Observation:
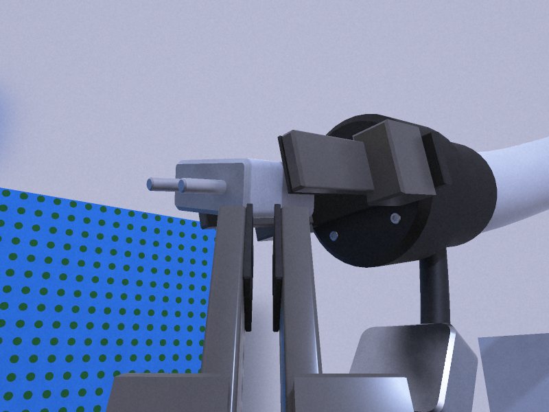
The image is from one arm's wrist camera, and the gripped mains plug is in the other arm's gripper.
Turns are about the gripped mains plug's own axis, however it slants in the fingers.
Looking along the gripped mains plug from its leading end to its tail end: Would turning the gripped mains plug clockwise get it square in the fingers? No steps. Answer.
no
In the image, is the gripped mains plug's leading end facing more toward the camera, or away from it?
toward
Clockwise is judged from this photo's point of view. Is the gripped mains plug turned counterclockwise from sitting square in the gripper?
no
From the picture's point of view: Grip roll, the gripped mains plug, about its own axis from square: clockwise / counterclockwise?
clockwise
